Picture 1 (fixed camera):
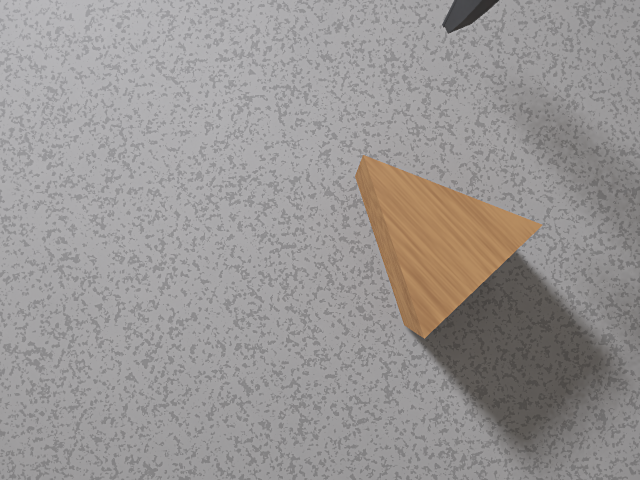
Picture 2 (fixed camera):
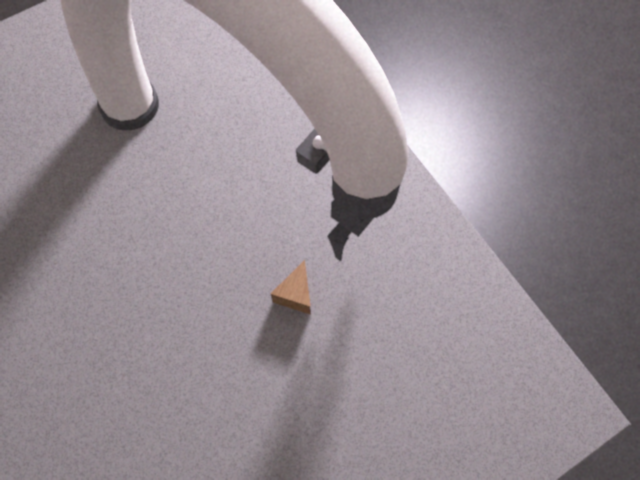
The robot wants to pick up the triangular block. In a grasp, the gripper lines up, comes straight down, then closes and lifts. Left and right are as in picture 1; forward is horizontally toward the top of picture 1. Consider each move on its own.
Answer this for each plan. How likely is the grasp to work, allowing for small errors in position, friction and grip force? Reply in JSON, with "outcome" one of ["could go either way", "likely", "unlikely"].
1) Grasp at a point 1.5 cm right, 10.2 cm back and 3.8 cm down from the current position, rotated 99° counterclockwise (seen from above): {"outcome": "likely"}
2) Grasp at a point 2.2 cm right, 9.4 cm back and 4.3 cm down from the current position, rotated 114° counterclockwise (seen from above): {"outcome": "likely"}
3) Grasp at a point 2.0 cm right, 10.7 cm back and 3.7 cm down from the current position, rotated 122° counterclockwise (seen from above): {"outcome": "likely"}
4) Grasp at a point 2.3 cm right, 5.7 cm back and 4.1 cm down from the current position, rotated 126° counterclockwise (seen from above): {"outcome": "unlikely"}
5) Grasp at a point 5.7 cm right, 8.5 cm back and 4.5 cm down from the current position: {"outcome": "unlikely"}
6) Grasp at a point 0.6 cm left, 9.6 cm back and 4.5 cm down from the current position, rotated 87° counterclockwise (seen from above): {"outcome": "could go either way"}
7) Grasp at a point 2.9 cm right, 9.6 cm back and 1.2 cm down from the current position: {"outcome": "unlikely"}
